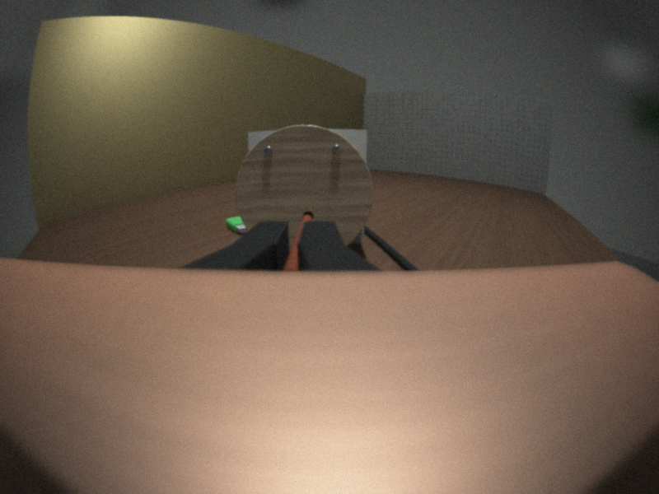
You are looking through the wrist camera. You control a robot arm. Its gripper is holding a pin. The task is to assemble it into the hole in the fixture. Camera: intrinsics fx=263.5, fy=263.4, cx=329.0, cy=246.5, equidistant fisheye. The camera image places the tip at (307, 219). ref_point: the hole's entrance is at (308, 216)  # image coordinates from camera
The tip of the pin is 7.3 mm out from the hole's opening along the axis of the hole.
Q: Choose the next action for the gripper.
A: It's lined up and straight, so guide it straight in.
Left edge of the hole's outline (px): (303, 216)
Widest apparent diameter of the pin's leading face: 10 px
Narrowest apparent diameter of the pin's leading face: 10 px
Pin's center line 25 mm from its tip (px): (303, 233)
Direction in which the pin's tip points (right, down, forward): [-0.01, -0.35, 0.94]
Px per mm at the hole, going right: 1.8
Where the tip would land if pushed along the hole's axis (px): (308, 216)
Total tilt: 0.0°
